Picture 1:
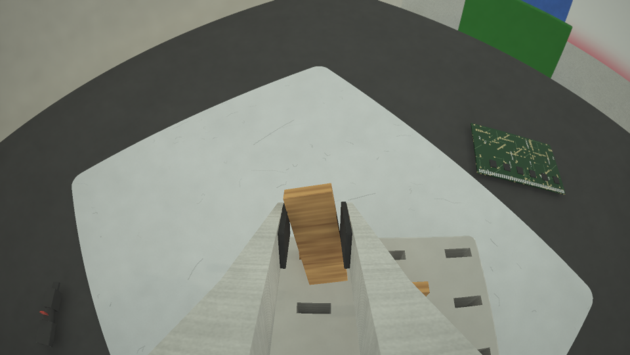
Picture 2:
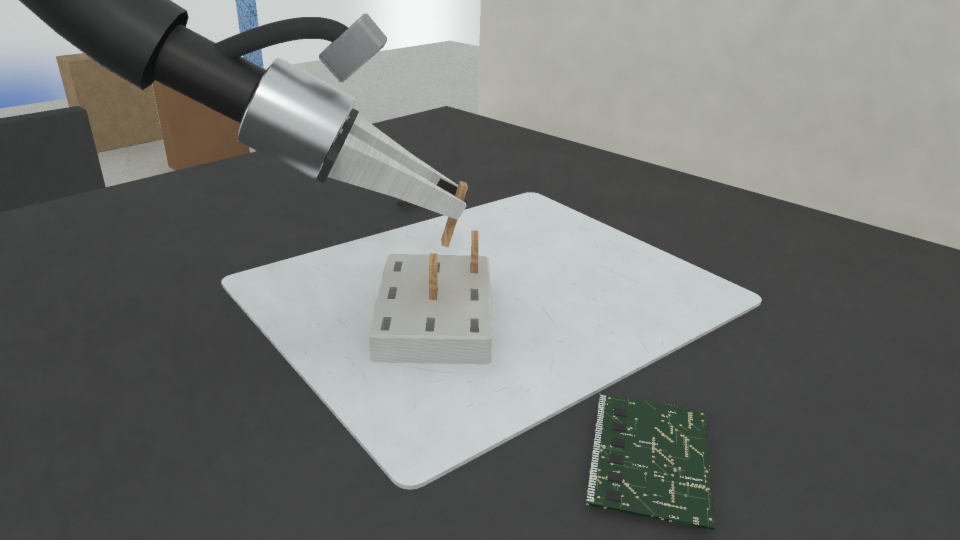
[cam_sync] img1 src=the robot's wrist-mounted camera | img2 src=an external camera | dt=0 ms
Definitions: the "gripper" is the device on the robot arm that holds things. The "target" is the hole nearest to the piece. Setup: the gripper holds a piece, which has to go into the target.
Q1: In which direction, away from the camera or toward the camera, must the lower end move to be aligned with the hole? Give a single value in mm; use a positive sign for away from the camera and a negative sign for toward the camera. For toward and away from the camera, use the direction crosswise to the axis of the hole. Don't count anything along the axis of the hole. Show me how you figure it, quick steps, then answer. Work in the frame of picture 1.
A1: Picture 1: lower end at (328, 278), hole at (313, 308)
Picture 2: lower end at (444, 243), hole at (436, 267)
Let g be the gap along the axis, d the offset away from picture 1's camera, and s the offset to the right in picture 1
s ≈ 5.9 mm
In picture 1 it looks 13.6 mm out along the axis: 0.28 g + 0.96 d - 0.06 s = 13.6
In picture 2 it looks 18.5 mm out along the axis: 0.88 g - 0.05 d - 0.47 s = 18.5
Solving: g = 24.6 mm, d = 7.4 mm
Answer: -7.4
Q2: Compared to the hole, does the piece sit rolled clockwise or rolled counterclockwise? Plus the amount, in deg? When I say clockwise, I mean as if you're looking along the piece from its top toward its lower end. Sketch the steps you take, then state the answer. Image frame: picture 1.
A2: Across its lower end, its midline runs from (309, 280) to (347, 276)
Matched to the hole, that would run from (309, 279) to (347, 276)
So it's rolled about 2° counterclockwise
Answer: 2° counterclockwise
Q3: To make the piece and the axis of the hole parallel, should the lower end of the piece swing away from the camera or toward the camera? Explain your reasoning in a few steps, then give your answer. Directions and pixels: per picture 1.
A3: If it were straight, the piece would be seen about 22° from end-on
It's seen about 39° from end-on
Its top leans 39 - 22 = 17° away from the camera, so its lower end points toward the camera
Answer: Away
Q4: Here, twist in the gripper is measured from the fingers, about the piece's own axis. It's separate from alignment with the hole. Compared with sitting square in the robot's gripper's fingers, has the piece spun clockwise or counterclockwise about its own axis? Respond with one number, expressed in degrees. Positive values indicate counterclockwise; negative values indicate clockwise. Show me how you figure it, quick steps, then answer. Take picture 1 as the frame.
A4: Across its lower end, its midline runs from (309, 280) to (347, 276)
Square in the fingers, that would run from (309, 280) to (347, 276)
So it's rolled about 0°
Answer: 0
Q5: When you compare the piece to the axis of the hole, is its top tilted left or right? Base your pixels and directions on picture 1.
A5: Left
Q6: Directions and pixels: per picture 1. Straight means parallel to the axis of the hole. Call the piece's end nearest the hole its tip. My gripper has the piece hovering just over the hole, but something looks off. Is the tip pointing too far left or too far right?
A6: Too far right.
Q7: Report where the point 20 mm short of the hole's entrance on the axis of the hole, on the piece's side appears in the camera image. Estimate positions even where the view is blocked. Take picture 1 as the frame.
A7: (314, 296)
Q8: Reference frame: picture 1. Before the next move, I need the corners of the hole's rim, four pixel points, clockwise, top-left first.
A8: (296, 302), (331, 303), (331, 314), (296, 313)
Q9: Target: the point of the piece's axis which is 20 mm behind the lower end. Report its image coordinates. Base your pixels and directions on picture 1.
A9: (321, 248)
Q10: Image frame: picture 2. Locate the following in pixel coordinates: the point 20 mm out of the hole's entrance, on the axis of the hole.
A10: (436, 244)
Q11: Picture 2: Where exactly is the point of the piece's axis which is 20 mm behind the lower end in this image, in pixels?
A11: (452, 219)
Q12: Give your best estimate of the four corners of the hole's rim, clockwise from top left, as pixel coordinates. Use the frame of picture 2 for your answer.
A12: (433, 262), (440, 262), (439, 272), (431, 272)
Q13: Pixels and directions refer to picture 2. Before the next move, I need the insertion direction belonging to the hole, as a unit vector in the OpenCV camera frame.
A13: [-0.03, 0.88, 0.47]
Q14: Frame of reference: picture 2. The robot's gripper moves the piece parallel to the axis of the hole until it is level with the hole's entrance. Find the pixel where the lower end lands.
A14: (444, 271)
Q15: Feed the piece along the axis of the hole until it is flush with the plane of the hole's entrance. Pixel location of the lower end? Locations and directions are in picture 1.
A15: (326, 295)
